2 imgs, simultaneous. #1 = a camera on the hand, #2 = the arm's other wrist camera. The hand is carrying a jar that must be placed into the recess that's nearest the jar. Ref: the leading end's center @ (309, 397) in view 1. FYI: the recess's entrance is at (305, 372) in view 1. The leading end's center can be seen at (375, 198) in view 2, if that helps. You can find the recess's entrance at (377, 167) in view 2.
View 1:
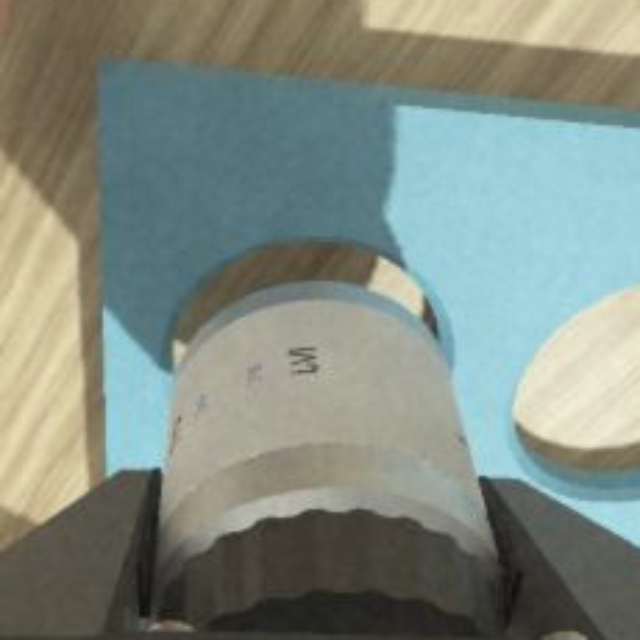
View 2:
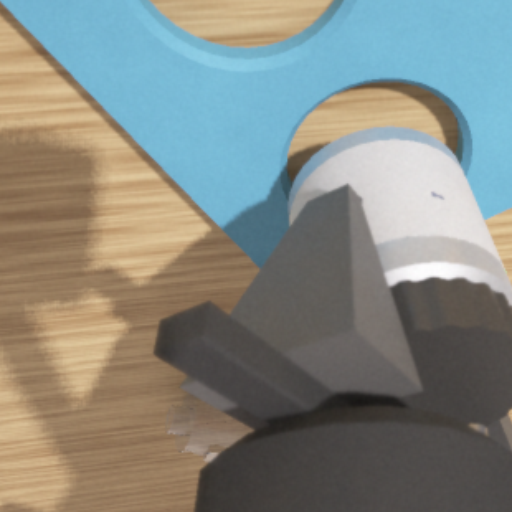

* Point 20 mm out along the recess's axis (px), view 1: (311, 444)
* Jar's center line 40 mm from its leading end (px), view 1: (322, 575)
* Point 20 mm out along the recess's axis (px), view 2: (390, 216)
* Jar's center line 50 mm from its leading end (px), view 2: (416, 350)
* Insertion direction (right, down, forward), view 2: [-0.14, -0.74, 0.66]
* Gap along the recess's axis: 10.8 mm
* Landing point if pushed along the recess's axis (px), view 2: (368, 173)
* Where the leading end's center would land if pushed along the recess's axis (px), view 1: (306, 360)
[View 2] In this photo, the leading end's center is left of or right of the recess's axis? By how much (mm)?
Left, 2.5 mm
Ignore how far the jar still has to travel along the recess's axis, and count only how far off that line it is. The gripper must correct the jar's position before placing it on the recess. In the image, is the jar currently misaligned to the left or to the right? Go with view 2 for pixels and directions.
To the left
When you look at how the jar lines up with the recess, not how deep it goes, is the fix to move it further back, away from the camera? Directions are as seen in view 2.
No
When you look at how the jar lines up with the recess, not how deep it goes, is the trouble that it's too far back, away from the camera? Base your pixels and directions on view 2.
Yes
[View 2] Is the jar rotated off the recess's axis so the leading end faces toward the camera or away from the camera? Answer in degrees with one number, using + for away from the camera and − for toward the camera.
0
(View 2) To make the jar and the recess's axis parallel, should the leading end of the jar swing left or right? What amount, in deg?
0 degrees
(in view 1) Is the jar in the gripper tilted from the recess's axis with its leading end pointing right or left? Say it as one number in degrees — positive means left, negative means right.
0
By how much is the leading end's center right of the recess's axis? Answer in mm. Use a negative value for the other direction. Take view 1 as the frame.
+0.2
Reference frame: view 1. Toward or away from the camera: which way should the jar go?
Away from the camera
